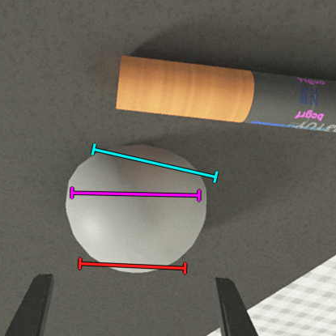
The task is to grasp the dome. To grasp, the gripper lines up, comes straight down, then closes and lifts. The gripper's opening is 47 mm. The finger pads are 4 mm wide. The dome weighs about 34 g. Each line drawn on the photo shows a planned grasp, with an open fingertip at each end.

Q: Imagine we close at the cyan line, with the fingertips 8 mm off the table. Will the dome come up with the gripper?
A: No.
